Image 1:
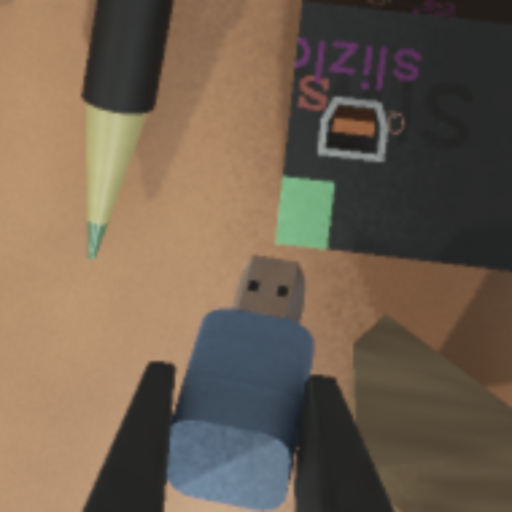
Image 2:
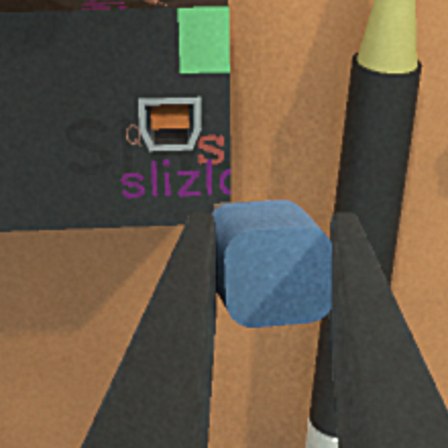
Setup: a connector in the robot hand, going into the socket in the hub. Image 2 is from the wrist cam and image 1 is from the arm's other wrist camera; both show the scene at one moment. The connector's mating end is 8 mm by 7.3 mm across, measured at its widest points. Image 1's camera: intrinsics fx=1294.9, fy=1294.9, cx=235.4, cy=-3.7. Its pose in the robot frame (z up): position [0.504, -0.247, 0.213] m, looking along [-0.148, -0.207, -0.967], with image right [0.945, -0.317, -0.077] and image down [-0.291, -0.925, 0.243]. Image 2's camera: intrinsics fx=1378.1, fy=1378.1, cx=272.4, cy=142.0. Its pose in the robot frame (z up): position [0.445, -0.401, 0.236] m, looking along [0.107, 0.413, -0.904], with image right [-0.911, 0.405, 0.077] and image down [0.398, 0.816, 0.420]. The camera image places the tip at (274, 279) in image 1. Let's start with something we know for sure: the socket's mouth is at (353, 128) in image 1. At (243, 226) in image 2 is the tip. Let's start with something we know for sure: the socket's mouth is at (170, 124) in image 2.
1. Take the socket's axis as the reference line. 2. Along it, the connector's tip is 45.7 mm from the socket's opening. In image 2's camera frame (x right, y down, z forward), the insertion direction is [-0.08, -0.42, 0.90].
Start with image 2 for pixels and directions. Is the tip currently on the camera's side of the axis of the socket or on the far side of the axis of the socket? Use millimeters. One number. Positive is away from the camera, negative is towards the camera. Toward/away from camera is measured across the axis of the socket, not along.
-4.0
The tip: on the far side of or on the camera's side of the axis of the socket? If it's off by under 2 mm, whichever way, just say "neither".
camera's side
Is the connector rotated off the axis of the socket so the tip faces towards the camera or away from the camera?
away
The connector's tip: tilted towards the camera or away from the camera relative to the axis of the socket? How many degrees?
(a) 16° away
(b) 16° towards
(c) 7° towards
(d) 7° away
a
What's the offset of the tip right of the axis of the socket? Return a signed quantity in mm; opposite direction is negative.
10.0
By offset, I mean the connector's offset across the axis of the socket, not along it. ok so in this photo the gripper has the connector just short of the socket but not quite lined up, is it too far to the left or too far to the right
too far to the right
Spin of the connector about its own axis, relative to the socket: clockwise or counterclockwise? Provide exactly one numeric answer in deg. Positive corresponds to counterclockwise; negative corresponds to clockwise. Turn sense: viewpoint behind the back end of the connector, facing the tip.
0
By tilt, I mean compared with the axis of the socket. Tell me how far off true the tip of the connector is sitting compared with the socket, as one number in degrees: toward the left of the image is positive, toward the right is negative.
6°
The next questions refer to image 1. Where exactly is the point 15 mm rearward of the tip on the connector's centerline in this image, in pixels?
(251, 368)
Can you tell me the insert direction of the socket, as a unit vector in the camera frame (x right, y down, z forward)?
[0.08, -0.24, 0.97]
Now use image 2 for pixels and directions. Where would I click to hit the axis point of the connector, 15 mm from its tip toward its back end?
(260, 250)
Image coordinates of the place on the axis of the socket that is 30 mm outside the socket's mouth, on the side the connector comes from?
(172, 205)
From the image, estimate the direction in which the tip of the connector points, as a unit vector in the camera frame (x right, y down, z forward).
[-0.17, -0.15, 0.97]
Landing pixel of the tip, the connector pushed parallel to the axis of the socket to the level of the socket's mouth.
(227, 98)
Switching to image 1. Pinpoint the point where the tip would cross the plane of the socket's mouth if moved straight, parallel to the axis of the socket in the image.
(288, 147)
